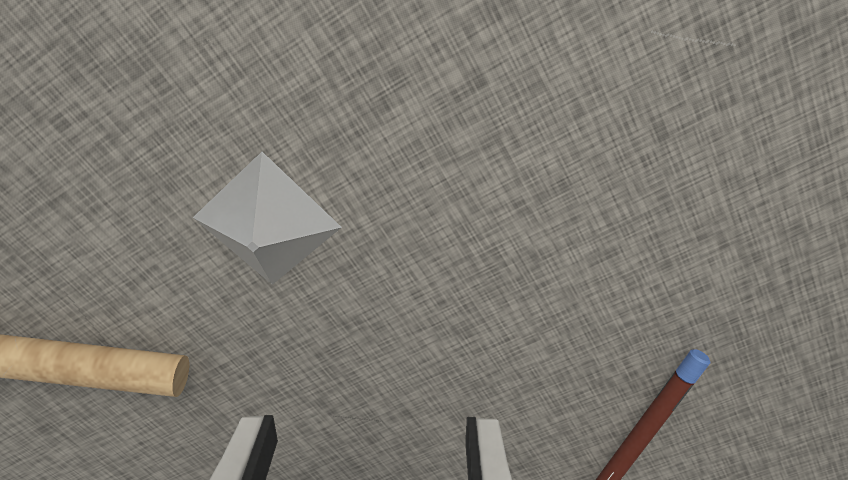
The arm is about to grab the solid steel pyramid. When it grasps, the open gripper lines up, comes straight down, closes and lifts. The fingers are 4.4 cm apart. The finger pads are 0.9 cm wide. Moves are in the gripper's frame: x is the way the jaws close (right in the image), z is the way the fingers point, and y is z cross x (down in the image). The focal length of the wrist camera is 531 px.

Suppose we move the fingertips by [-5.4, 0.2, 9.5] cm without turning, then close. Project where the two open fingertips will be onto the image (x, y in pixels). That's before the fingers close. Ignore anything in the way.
[200, 239] and [312, 240]

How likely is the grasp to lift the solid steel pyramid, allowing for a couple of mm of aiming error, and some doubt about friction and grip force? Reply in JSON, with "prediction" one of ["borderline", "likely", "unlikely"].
{"prediction": "unlikely"}
